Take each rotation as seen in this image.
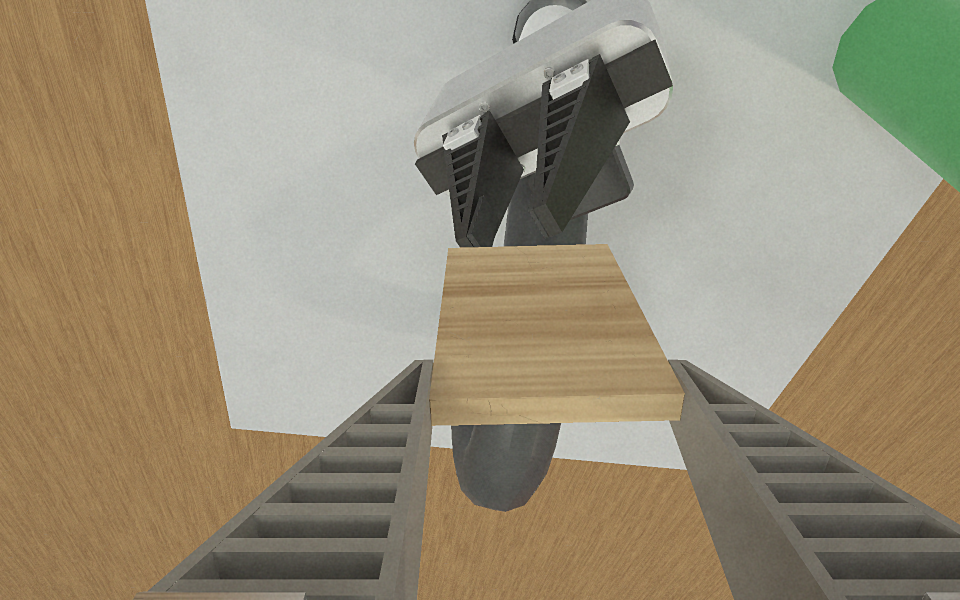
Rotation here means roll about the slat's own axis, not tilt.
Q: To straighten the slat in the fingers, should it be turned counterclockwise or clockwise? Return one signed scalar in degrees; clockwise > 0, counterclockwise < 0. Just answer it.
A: +2
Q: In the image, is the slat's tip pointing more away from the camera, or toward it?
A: Away
